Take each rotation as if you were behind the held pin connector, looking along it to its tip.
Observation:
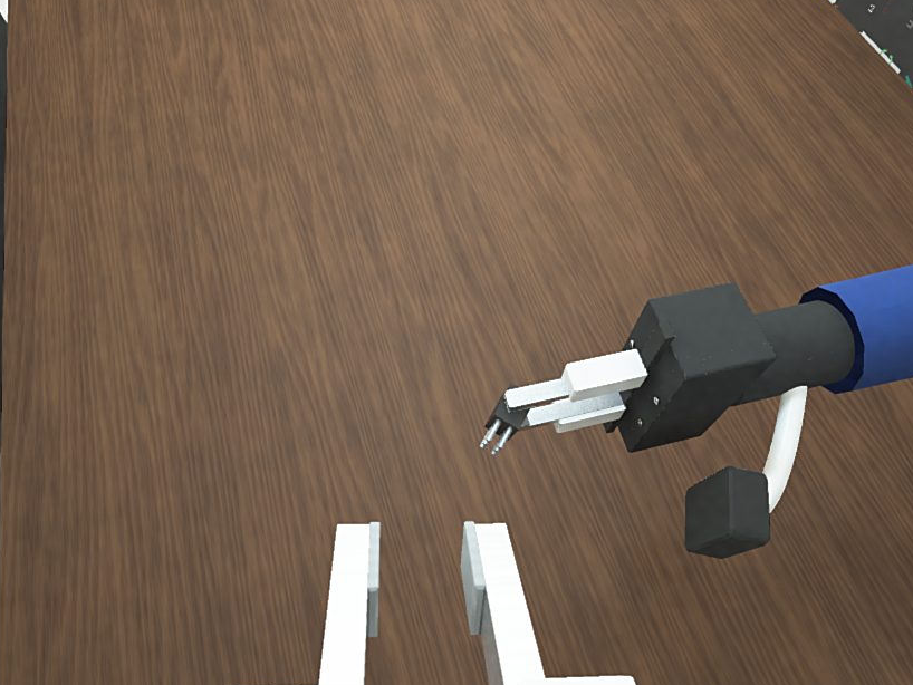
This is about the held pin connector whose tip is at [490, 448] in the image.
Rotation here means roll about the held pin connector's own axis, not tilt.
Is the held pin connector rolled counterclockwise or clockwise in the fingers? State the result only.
Counterclockwise
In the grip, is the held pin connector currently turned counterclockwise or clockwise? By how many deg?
Counterclockwise, 11.6 degrees
